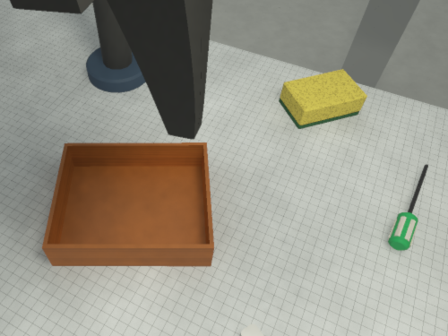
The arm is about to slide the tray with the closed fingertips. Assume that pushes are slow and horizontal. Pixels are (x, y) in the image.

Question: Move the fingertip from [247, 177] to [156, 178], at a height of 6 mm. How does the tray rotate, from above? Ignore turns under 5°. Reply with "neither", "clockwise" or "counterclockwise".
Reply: counterclockwise
